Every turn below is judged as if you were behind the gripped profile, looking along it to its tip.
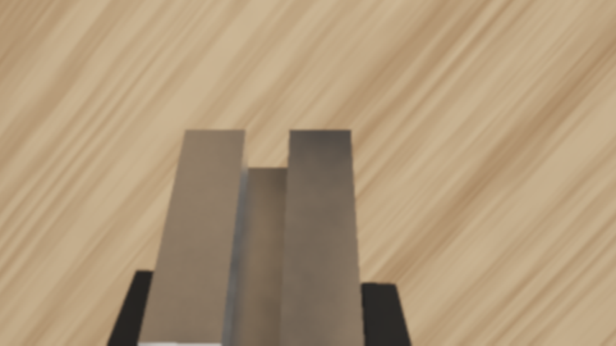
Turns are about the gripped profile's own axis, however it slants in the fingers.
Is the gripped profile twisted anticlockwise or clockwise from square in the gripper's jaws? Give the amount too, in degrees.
3° anticlockwise
